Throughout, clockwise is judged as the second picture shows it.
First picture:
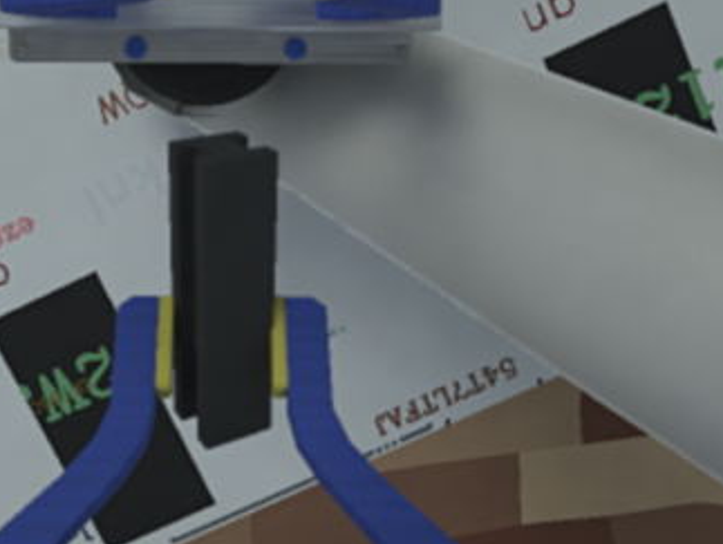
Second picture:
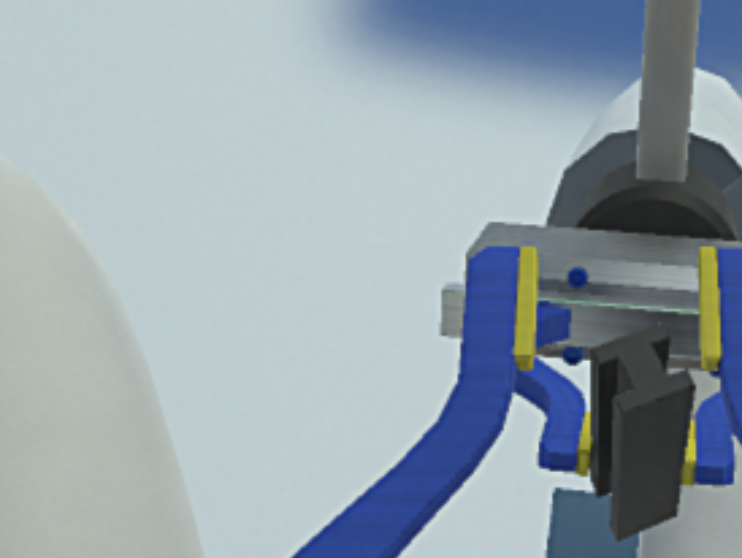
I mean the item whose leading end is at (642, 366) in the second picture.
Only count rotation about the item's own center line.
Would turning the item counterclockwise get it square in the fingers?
no
